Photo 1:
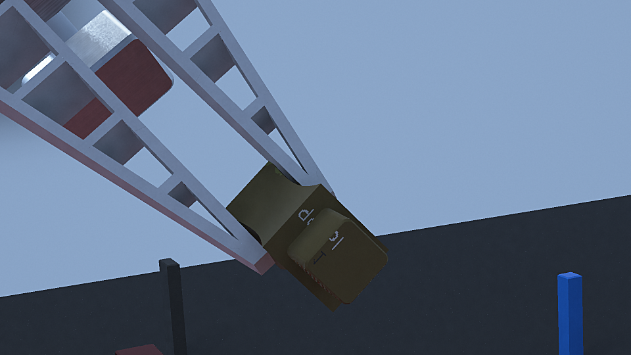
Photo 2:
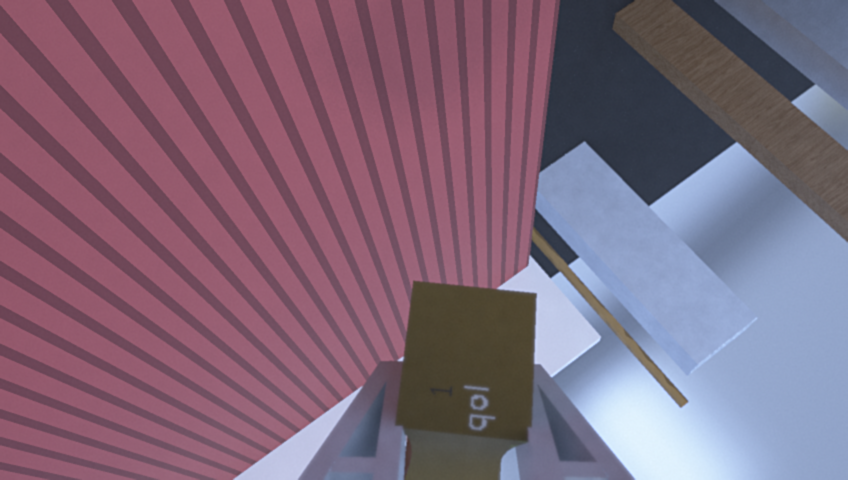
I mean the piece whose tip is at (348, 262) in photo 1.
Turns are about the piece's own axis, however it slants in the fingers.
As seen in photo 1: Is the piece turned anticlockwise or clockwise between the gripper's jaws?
Anticlockwise
